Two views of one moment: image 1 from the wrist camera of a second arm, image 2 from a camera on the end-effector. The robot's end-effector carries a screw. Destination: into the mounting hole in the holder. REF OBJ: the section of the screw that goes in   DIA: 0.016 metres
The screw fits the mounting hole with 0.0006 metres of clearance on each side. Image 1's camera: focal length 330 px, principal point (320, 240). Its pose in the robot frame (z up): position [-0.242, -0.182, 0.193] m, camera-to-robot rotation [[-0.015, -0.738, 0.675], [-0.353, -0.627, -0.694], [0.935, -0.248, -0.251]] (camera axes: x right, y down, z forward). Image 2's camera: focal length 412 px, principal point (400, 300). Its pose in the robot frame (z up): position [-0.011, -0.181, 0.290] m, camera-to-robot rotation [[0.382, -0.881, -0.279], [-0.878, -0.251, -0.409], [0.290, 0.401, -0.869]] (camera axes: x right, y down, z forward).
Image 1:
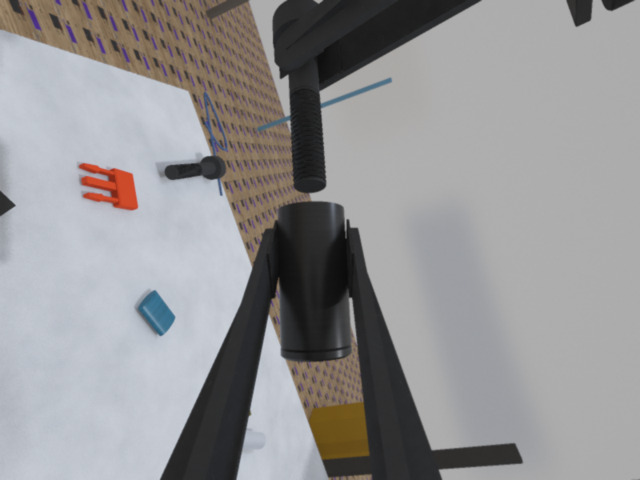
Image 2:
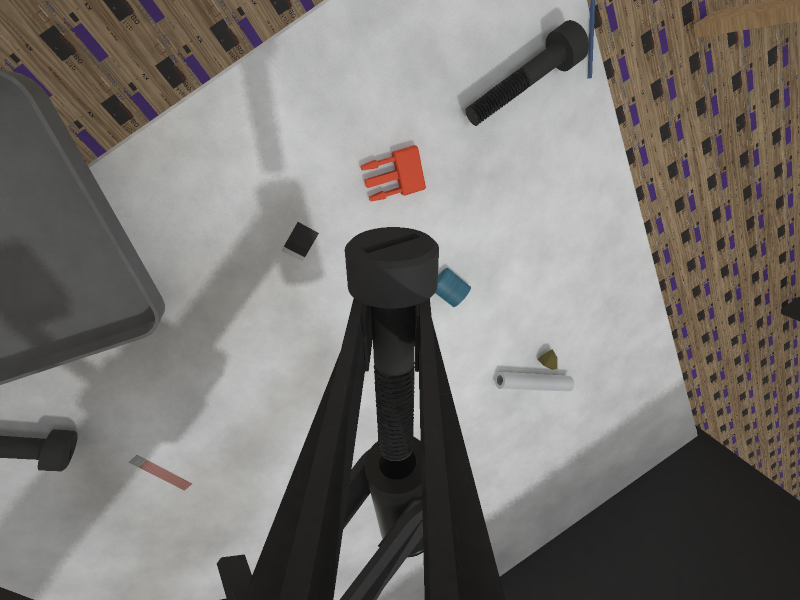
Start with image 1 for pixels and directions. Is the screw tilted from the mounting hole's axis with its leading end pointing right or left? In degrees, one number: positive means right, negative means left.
1.1
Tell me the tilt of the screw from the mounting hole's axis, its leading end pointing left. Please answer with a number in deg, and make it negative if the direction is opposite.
-1.1
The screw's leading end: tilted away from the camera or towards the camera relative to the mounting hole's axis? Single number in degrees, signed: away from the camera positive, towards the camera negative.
-6.6
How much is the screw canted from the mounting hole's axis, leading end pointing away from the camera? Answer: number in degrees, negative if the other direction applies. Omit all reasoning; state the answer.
-6.6
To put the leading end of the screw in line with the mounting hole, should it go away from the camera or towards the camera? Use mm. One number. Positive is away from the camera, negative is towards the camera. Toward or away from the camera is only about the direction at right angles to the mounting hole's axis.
-0.4
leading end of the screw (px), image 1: (310, 186)
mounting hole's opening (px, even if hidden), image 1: (310, 210)
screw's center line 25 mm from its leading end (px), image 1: (307, 139)
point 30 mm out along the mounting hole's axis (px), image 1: (308, 149)
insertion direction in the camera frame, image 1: [0.04, 0.99, -0.16]
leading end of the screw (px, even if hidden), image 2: (395, 447)
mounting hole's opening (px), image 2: (397, 462)
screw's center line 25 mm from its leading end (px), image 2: (395, 406)
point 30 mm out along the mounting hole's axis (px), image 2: (390, 421)
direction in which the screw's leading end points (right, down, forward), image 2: [0.01, 0.85, 0.52]
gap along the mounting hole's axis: 11.5 mm
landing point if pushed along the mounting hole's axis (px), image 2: (398, 461)
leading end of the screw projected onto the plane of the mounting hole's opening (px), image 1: (311, 210)
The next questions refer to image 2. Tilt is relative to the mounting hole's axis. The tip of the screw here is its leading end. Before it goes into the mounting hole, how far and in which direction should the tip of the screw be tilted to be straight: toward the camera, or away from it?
4.0° away from the camera
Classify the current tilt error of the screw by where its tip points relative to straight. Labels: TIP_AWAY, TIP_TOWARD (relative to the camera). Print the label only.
TIP_TOWARD
